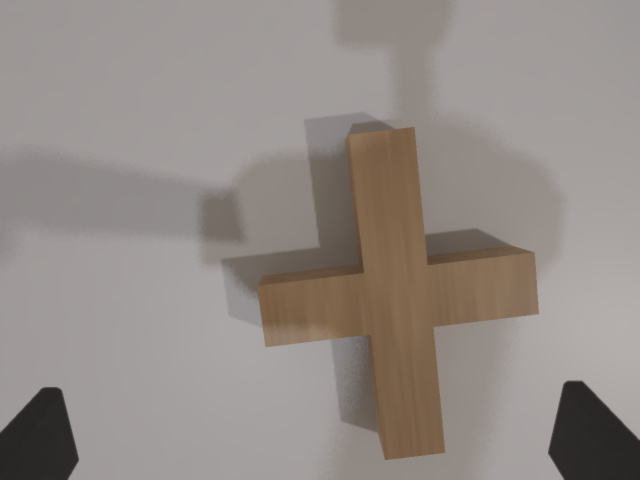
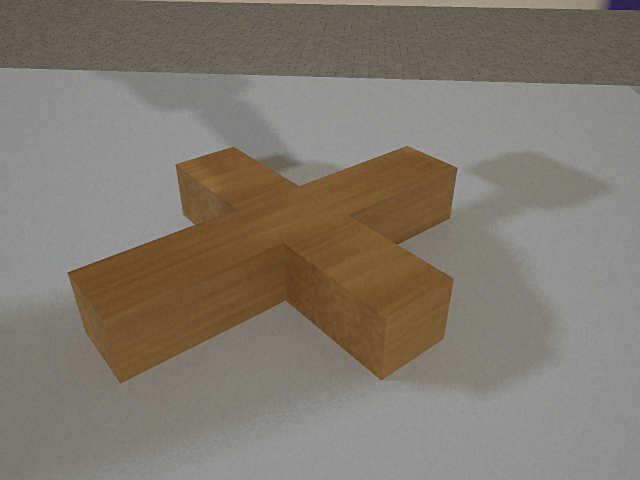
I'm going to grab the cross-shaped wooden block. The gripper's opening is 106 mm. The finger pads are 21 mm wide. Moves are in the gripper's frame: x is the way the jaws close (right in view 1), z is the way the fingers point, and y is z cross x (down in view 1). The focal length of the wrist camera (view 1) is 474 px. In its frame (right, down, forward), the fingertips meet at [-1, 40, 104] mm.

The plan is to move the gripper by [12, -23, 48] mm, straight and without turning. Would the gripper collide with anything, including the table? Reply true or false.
false

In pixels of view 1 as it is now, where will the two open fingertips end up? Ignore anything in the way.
[175, 245] and [532, 241]

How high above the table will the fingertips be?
67 mm
